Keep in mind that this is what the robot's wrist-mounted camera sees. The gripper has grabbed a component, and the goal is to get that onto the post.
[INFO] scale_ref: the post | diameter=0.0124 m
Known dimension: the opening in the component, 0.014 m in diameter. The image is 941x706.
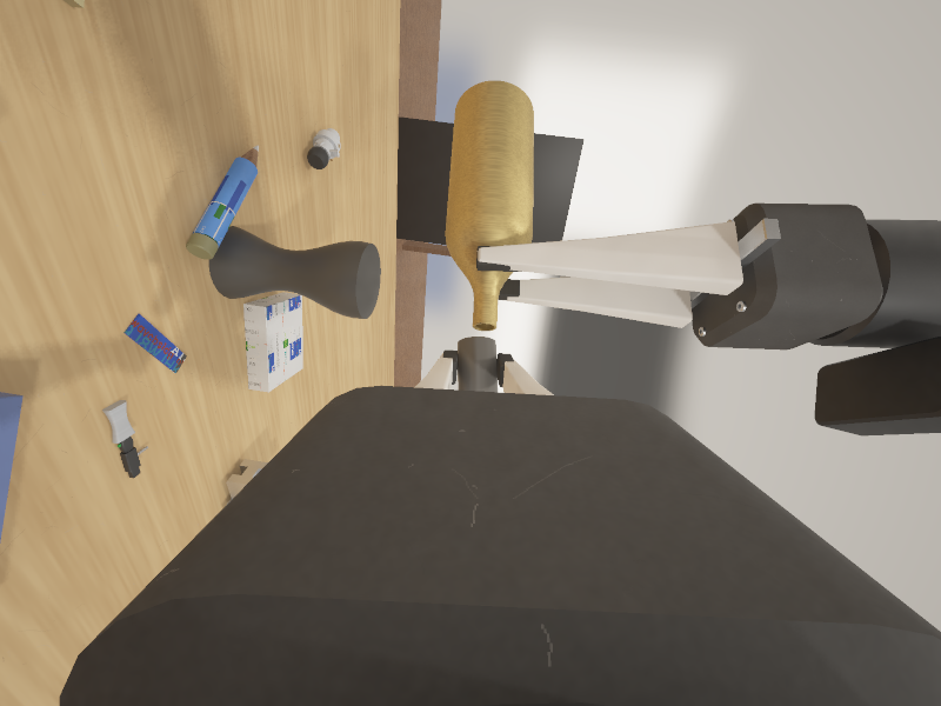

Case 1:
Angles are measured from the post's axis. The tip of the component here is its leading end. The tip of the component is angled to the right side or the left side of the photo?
It is angled to the left side.
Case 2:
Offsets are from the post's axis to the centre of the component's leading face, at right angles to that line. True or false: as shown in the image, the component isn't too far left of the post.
False
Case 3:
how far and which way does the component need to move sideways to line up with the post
3.6 mm right
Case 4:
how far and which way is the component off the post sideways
3.6 mm left
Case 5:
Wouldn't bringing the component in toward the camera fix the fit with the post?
No
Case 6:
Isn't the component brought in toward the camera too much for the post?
Yes
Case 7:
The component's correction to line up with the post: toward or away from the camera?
Away
